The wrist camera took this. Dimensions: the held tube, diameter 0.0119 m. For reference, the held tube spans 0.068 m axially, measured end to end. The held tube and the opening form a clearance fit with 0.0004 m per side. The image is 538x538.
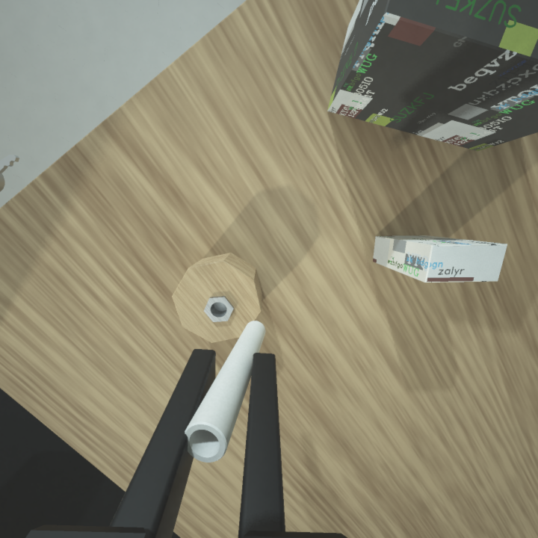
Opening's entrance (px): (218, 309)
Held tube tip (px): (255, 330)
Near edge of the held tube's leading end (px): (258, 321)
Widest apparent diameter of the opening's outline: 17 px
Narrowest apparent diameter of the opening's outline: 15 px
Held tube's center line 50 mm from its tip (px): (226, 393)
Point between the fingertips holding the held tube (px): (234, 364)
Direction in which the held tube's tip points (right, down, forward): [0.13, -0.14, 0.98]
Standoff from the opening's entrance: 39.1 mm
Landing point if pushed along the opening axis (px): (257, 303)
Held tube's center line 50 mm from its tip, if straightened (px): (249, 407)
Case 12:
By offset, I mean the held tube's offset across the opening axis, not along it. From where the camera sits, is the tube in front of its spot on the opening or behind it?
in front
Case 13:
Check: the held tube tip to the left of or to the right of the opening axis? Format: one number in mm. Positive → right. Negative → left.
+26.9
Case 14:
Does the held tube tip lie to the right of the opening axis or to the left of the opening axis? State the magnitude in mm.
Right, 26.9 mm
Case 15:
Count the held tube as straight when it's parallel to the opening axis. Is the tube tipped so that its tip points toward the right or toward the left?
Its tip points toward the right.
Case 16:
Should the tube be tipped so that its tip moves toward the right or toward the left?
Its tip should move toward the left.
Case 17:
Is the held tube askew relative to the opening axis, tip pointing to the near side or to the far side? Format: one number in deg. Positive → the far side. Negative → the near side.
+3
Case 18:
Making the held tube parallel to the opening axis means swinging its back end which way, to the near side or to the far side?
Far side
